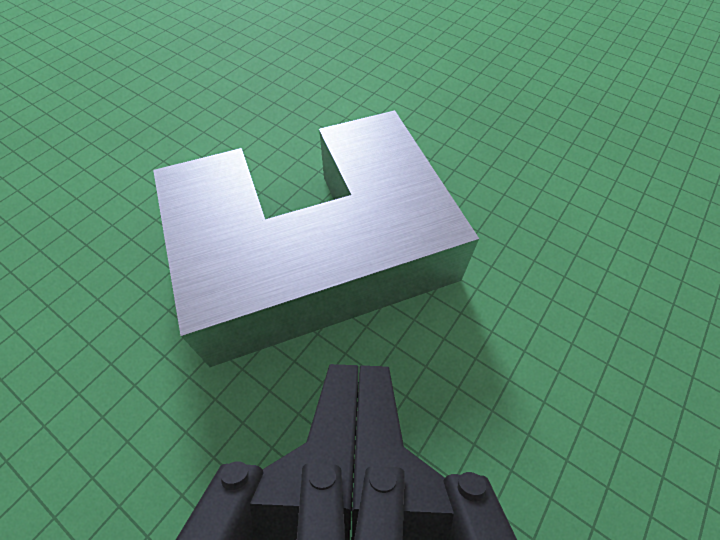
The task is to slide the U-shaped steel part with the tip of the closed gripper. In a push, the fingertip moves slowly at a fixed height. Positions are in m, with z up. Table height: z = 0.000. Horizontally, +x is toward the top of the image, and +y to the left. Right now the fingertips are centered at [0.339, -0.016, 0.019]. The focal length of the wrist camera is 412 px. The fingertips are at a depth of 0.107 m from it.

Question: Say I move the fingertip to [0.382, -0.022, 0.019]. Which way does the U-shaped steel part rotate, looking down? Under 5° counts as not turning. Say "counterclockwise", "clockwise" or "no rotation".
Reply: counterclockwise

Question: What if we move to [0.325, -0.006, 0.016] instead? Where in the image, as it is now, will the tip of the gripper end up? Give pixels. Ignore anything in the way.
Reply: [317, 442]

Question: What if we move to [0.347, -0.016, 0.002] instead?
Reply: [358, 374]
